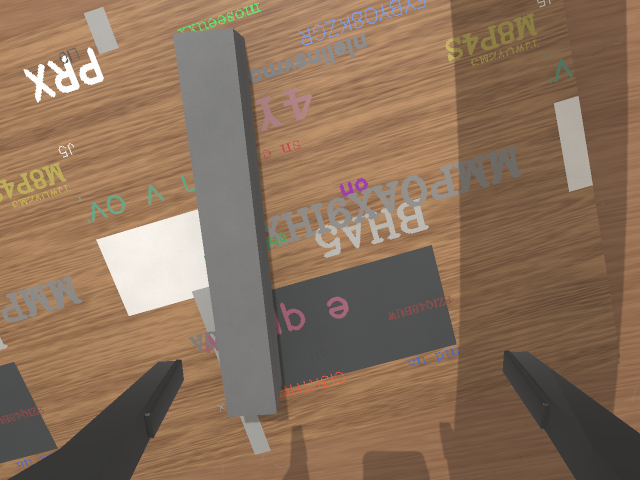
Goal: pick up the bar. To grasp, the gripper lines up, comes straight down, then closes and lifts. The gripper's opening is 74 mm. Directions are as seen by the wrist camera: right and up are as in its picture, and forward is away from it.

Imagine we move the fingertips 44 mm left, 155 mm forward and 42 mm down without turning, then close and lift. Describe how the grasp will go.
It's held firmly, and lifts cleanly.

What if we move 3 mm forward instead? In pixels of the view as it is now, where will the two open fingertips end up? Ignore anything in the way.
(186, 368) and (498, 359)

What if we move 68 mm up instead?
(183, 75) and (502, 63)
